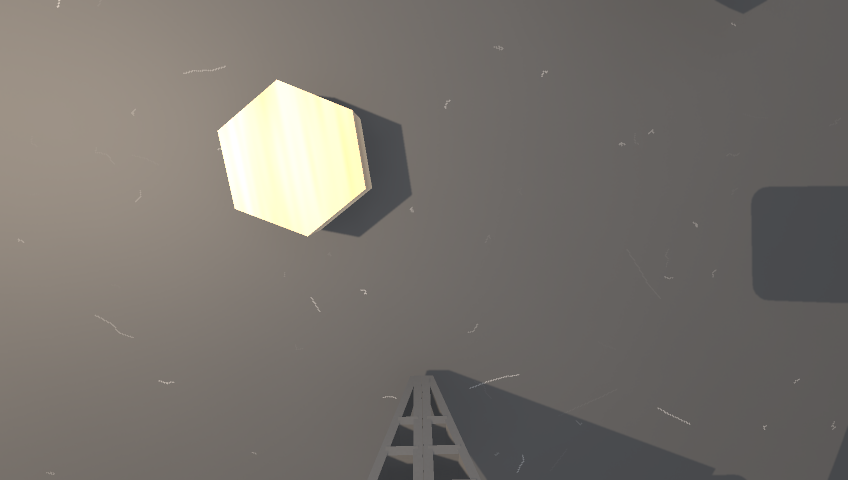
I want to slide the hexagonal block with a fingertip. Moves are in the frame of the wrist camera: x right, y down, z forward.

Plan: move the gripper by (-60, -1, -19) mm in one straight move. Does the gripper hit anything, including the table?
No
